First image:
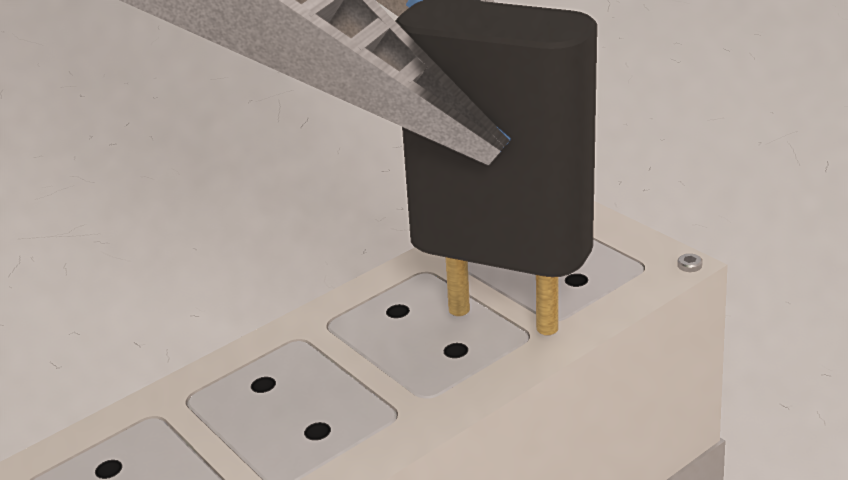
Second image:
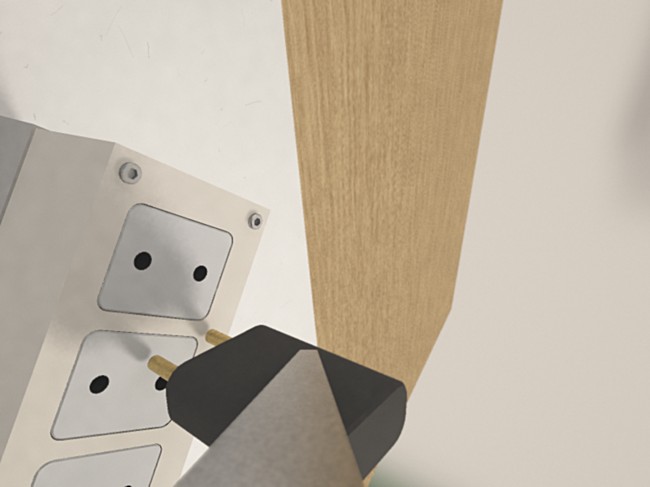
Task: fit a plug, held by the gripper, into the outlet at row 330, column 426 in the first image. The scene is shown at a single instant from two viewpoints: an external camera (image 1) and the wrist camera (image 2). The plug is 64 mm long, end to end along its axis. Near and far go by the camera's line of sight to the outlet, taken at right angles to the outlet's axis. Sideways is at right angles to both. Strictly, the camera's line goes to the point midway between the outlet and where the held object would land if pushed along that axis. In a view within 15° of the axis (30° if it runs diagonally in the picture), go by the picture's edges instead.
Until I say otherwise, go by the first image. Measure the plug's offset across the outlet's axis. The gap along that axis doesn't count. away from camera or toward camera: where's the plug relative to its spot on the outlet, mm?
toward camera, 2 mm
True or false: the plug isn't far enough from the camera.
True
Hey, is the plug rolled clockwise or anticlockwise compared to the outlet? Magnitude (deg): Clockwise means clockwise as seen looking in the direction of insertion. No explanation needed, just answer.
Anticlockwise, 27°
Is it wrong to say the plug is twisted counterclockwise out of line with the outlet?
No
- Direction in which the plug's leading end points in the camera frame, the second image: [-0.79, -0.18, 0.59]
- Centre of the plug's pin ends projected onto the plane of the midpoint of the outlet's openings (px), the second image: (179, 345)
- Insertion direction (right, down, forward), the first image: [0.10, 0.84, 0.54]
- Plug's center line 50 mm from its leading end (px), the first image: (496, 92)
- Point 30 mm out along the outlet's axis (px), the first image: (410, 204)
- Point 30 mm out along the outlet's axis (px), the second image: (198, 436)
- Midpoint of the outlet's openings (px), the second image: (133, 383)
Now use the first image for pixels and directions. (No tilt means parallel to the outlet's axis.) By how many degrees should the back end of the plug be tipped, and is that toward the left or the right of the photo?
3°, toward the left.
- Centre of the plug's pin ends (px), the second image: (183, 347)
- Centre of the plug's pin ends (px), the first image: (502, 321)
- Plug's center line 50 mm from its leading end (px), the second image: (315, 419)
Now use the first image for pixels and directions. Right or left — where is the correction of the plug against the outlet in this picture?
Left
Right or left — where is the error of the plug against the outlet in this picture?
Right
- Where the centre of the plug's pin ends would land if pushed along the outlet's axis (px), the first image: (503, 328)
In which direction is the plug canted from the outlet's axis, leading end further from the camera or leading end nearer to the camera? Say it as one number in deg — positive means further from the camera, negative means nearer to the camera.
-1
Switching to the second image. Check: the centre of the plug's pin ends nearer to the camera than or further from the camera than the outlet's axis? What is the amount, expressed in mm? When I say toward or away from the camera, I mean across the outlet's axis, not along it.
Further, 5 mm
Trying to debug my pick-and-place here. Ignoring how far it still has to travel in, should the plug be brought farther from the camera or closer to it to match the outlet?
Closer
